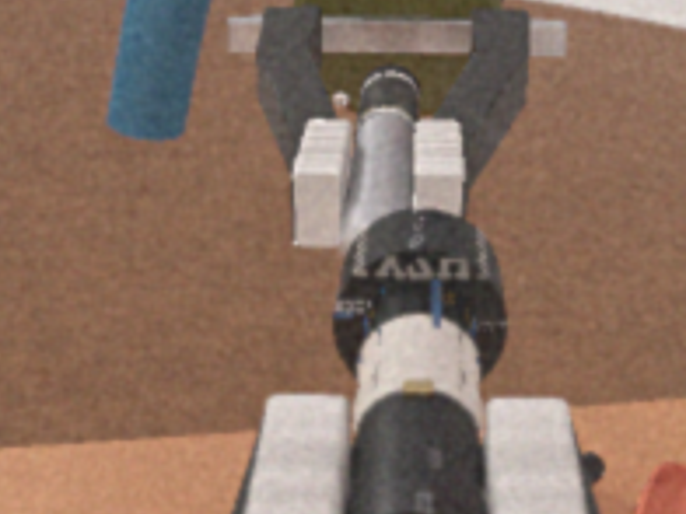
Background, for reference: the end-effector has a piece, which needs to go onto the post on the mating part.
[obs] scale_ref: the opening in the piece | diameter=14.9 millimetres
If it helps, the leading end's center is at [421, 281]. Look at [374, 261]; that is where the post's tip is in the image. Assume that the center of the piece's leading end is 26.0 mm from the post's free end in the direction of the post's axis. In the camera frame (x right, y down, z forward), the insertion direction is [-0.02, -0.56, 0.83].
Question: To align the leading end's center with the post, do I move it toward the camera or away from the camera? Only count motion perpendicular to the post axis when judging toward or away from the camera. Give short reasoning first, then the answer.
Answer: Leading end at [421, 281], post at [374, 261]
Gap along the axis ≈ 26.0 mm
Pushed straight on, it lands at [422, 209]
Its miss has a component of 55.2 px toward the camera
Scale that way ≈ 5.05 px/mm
Offset = 55.2 / 5.05 = 10.9 mm
So: away
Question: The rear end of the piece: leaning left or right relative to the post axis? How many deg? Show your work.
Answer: Leading end at [421, 281]
50 mm back along its center line: [417, 475]
If it were straight, that would be at [418, 494]
The difference has a component of 2.7 px left
At about 8.82 px/mm, that's 2.7 / 8.82 = 0.3 mm
Its rear end leans asin(0.3 / 50) = 0° that way
So: 0 degrees
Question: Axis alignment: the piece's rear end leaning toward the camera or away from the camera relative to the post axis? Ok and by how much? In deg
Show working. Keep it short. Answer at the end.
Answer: Leading end at [421, 281]
50 mm back along its center line: [417, 475]
If it were straight, that would be at [418, 494]
The difference has a component of 18.9 px toward the camera
At about 6.76 px/mm, that's 18.9 / 6.76 = 2.8 mm
Its rear end leans asin(2.8 / 50) = 3° that way, so its leading end points away from the camera
So: toward, 3 degrees
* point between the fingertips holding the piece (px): [417, 450]
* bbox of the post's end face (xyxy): [346, 237, 401, 285]
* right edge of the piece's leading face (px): [500, 286]
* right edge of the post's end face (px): [401, 263]
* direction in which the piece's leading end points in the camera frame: [-0.01, -0.51, 0.86]
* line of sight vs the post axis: 28 degrees
